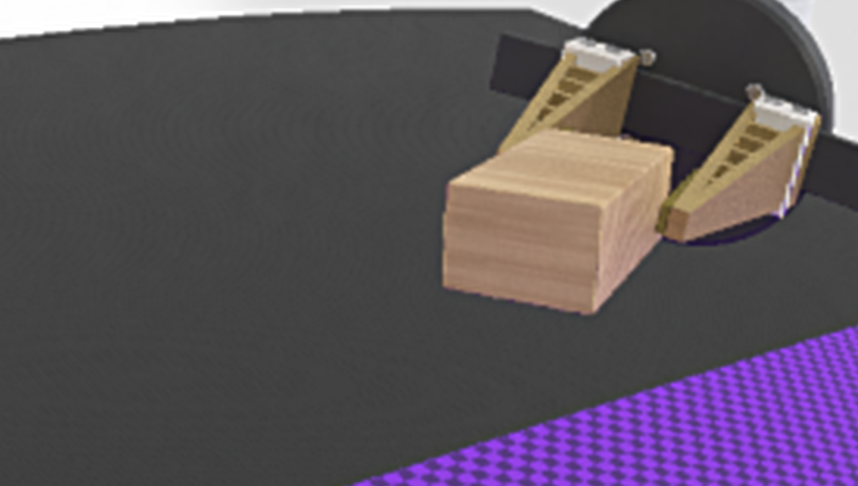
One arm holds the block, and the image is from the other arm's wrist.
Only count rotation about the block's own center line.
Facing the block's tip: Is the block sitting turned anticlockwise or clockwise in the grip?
Anticlockwise
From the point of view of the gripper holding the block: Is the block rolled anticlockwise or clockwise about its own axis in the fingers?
Clockwise
